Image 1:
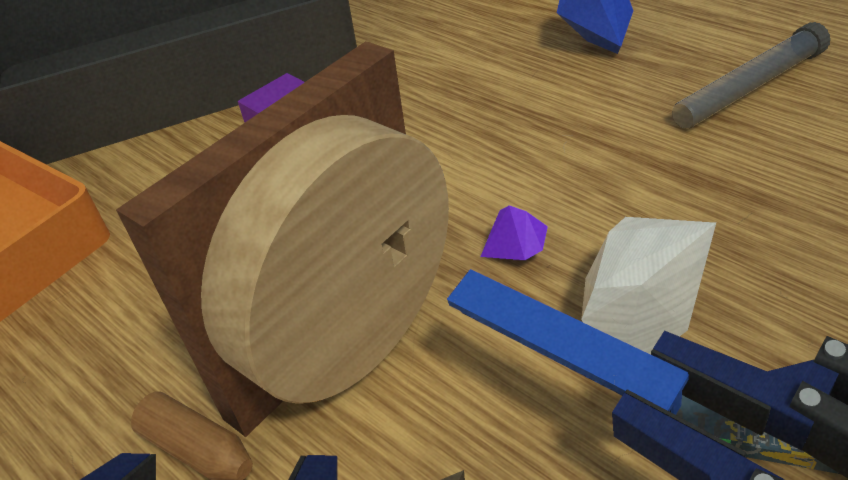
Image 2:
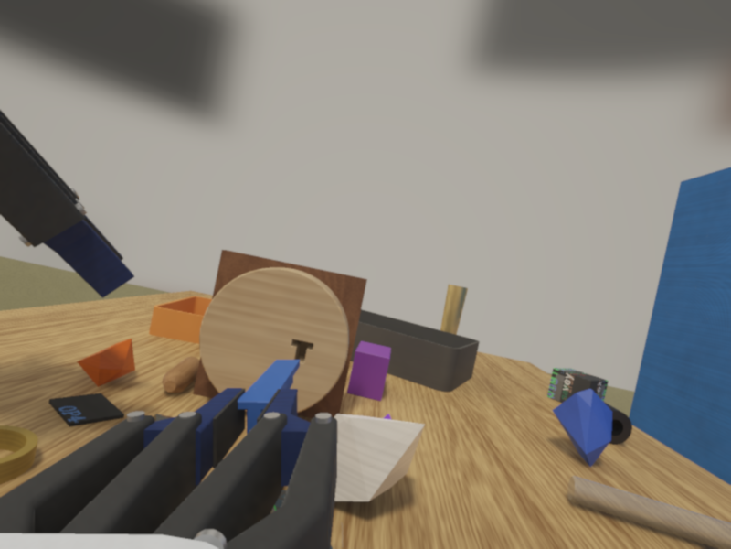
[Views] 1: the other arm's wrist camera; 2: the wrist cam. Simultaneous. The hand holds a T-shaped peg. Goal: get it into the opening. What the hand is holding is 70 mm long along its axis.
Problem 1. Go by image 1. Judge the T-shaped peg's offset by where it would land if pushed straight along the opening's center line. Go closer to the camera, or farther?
Closer.
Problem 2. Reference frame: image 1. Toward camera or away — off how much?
2.9 mm away from the camera.
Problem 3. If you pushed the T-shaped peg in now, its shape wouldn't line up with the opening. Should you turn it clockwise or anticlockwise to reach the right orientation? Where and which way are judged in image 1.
Turn it clockwise.
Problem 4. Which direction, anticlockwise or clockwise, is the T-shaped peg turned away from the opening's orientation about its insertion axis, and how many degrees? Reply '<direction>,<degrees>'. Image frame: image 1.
anticlockwise,11
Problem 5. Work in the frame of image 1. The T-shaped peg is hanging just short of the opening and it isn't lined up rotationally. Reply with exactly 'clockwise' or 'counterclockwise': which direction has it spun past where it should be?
counterclockwise
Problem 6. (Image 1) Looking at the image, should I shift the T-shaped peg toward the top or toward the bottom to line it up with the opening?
Shift it toward the top of the image.
